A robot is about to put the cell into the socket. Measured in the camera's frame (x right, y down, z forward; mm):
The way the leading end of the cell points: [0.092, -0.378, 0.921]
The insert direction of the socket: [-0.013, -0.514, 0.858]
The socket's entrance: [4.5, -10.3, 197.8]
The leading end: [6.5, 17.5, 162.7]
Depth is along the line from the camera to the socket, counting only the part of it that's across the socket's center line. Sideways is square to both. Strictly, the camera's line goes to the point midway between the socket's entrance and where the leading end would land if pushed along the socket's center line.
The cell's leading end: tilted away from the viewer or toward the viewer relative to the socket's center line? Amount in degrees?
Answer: 9.0 degrees away
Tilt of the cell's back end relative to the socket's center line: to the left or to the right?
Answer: left
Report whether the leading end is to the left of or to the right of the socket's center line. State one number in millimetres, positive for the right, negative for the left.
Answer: 1.0
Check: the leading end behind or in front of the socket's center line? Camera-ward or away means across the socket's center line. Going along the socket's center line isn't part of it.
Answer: behind
